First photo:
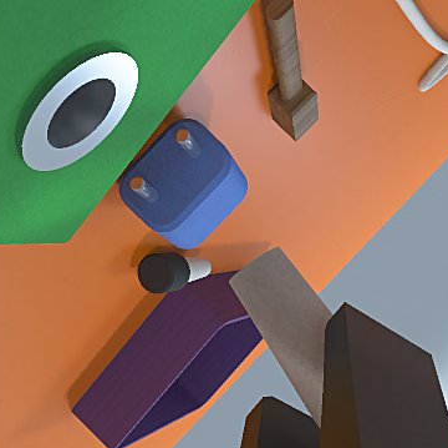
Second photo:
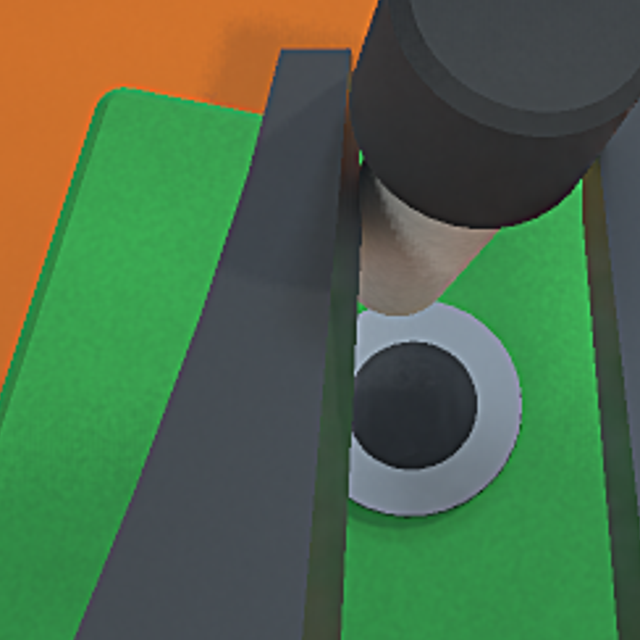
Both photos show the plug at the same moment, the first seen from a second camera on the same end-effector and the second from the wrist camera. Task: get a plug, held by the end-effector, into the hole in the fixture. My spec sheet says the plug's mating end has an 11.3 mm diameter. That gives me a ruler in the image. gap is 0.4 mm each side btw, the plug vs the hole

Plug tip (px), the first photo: [254, 264]
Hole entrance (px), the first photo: [82, 114]
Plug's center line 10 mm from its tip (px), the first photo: [295, 323]
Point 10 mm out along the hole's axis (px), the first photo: [134, 164]
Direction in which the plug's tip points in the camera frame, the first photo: [-0.57, -0.82, -0.06]
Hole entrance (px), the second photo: [412, 404]
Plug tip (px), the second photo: [395, 263]
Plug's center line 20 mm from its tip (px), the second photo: [443, 170]
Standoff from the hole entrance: 31 mm
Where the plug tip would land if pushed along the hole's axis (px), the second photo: [411, 369]
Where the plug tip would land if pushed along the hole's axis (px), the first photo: [97, 112]

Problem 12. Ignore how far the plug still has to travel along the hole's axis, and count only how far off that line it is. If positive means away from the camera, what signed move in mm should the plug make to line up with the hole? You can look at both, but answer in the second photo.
-3 mm

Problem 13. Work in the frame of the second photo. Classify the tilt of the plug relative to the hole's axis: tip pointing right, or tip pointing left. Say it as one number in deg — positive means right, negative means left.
-12

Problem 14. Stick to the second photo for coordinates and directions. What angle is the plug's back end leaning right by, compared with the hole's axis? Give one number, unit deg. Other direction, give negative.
12

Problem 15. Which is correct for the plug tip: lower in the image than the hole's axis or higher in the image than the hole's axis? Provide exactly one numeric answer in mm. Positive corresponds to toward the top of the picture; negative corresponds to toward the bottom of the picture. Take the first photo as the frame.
2

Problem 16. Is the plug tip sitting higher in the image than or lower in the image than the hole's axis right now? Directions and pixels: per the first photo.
Higher

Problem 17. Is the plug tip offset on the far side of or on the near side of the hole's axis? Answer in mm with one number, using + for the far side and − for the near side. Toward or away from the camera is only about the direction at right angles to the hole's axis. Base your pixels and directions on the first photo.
3

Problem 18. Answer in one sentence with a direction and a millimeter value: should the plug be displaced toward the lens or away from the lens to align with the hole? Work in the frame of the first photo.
It should be displaced 3 mm toward the lens.

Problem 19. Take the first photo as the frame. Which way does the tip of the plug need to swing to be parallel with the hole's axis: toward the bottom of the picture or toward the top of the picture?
Down
